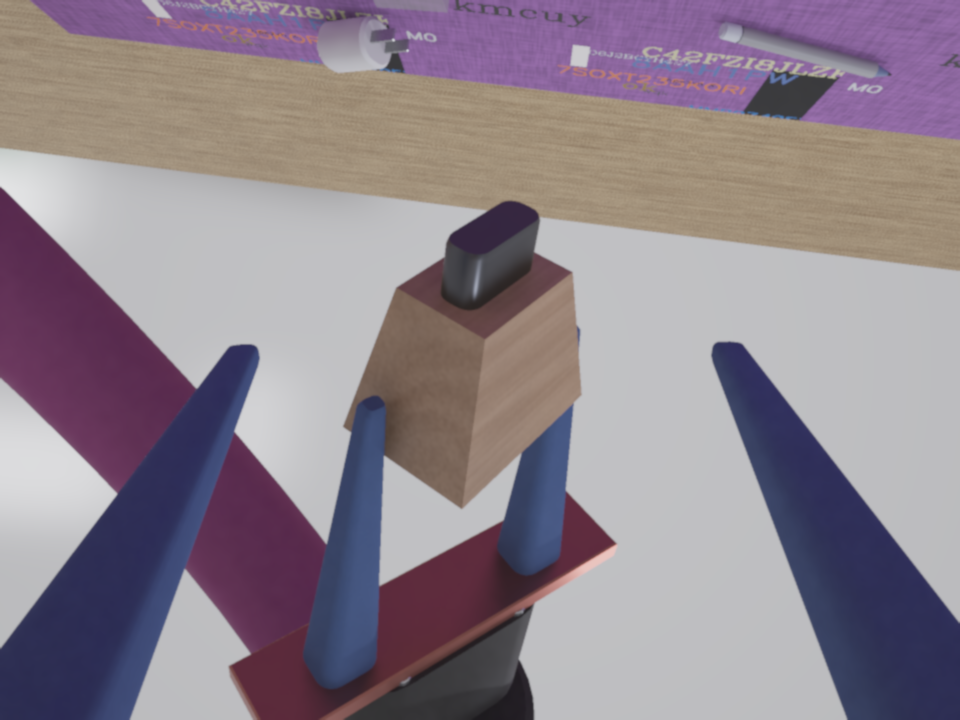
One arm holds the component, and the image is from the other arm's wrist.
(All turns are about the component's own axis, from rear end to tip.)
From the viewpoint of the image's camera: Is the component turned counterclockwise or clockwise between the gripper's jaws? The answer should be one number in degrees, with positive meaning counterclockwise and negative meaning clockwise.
16.3
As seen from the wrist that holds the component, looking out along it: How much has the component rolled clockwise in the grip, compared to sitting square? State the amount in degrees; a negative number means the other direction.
16.3
